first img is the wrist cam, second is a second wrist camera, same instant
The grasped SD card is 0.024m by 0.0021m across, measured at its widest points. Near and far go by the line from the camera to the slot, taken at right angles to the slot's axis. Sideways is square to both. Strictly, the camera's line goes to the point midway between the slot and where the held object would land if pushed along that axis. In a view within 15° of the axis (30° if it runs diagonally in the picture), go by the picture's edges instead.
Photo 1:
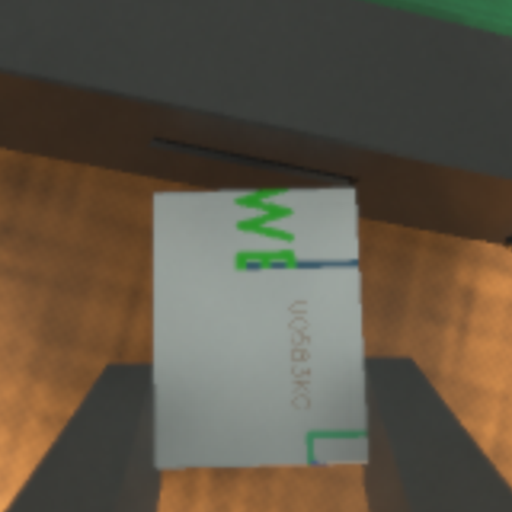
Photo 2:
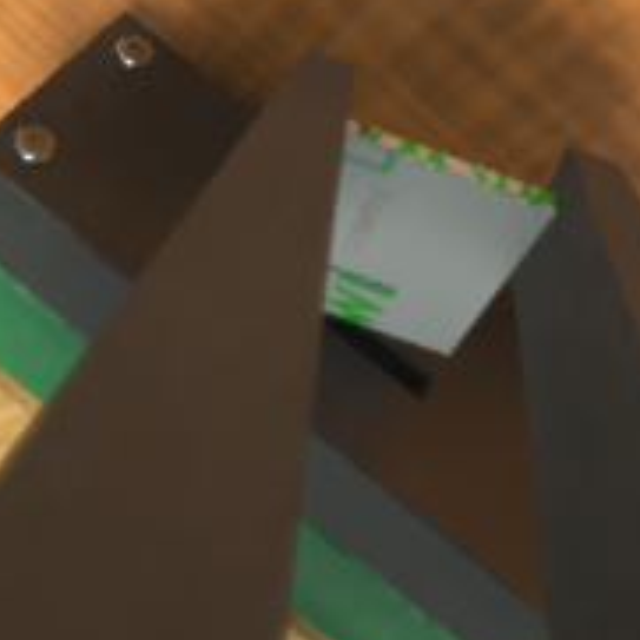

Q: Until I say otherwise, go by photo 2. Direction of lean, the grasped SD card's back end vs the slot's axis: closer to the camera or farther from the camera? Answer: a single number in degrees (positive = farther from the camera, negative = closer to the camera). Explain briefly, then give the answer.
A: If it were straight, the grasped SD card would be seen about 35° from end-on
It's seen about 33° from end-on
Its back end leans 35 - 33 = 2° closer to the camera, so its leading end points farther from the camera
Answer: -2
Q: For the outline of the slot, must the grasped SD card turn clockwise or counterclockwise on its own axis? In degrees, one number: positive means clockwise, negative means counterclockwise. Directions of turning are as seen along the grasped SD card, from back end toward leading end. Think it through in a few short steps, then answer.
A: Across its leading end, its midline runs from [262, 281] to [449, 348]
Matched to the slot, that would run from [273, 259] to [441, 372]
So it's rolled about 16° counterclockwise
Answer: 16
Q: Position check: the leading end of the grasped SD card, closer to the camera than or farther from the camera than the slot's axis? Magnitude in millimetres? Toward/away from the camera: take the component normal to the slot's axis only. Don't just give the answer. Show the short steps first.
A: Photo 2: leading end at [356, 315], slot at [346, 322]
Photo 1: leading end at [253, 191], slot at [255, 162]
Let g be the gap along the axis, d the offset away from photo 2's camera, and s the offset downward in photo 2
s ≈ 0.1 mm
In photo 2 it looks 1.4 mm out along the axis: 0.56 g + 0.83 d = 1.4
In photo 1 it looks 3.5 mm out along the axis: 0.96 g + 0.26 d - 0.12 s = 3.5
Solving: g = 3.9 mm, d = -1.0 mm
Answer: 1.0 mm closer
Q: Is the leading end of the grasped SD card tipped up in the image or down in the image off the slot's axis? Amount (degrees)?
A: 8 degrees down
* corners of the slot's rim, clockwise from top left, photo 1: [157, 139], [355, 179], [347, 184], [153, 145]
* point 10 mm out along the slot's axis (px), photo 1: [245, 242]
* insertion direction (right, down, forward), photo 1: [0.13, -0.97, 0.22]
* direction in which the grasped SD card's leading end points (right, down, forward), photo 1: [-0.02, -0.98, 0.20]
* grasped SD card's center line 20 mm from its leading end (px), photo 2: [410, 226]
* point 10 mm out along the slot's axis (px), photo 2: [382, 288]
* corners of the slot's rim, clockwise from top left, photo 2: [273, 250], [431, 377], [421, 396], [260, 267]
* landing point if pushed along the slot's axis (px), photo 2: [342, 328]
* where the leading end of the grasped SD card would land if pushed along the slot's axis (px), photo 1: [258, 160]
